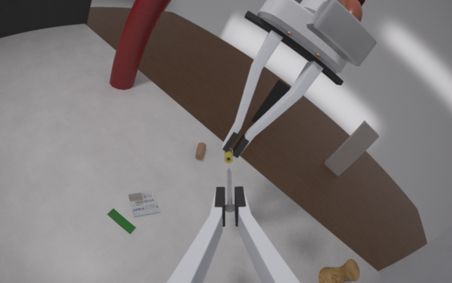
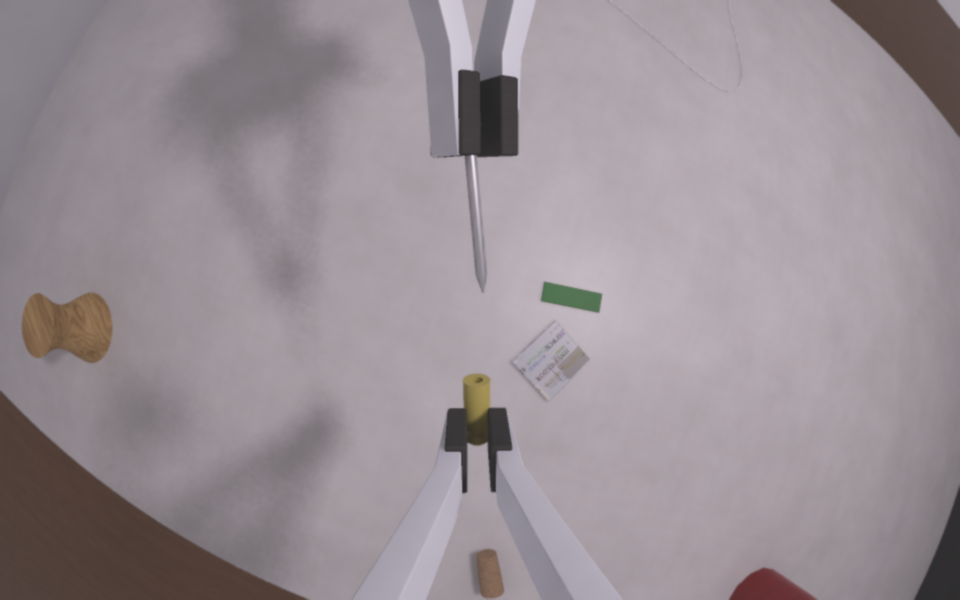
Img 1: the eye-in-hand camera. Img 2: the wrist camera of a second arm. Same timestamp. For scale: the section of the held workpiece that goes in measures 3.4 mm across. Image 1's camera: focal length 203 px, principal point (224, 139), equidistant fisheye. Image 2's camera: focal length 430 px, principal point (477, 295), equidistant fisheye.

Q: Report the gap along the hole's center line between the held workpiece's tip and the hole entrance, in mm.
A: 28.9
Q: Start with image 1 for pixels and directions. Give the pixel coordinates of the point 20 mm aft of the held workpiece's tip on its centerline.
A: (229, 182)
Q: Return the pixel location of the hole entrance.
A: (228, 159)
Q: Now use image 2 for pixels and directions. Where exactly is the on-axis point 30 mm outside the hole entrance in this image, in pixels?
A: (475, 286)
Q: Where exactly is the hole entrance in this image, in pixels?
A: (476, 379)
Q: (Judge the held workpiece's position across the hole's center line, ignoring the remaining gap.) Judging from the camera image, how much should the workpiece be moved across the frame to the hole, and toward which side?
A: 2.1 mm toward the left
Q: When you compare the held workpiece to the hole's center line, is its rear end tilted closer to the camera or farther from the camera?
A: Farther
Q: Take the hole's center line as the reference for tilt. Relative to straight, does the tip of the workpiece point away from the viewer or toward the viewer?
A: toward
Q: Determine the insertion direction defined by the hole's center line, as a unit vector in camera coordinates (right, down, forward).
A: [0.01, 0.96, 0.29]
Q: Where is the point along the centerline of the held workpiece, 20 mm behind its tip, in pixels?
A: (476, 221)
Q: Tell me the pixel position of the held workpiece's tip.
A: (483, 292)
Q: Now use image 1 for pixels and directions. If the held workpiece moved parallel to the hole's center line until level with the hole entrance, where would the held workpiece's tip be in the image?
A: (228, 155)
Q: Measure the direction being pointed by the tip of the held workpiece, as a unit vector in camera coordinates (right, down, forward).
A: [0.00, -0.43, 0.90]
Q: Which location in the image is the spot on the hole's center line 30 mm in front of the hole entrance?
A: (229, 172)
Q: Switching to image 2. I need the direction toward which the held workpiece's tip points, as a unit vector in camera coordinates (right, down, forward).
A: [0.09, 0.98, 0.16]
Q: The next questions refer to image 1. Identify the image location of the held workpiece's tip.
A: (229, 168)
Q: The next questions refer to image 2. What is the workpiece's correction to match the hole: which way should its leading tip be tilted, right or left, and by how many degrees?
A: Left, 4.8 degrees
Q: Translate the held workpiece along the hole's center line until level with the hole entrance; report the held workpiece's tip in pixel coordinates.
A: (483, 384)
